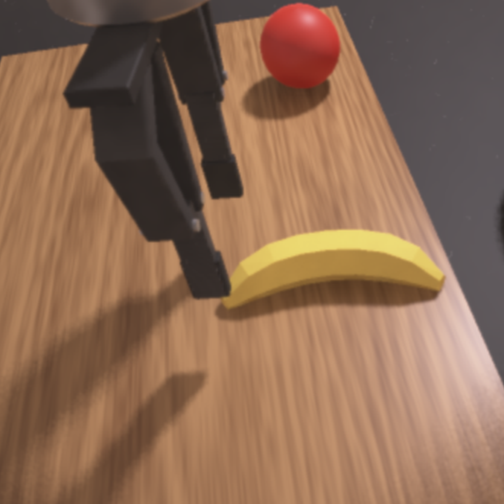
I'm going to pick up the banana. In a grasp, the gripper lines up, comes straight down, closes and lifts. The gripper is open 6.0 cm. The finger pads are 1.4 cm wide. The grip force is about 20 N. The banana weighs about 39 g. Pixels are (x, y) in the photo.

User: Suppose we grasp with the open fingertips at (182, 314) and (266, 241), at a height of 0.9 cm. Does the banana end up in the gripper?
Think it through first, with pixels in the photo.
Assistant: Way in: clear.
The fingers overlap it by 0.9 cm from their tips.
They meet a corner or a slope.
That's too steep for friction to hold.
Answer: No.
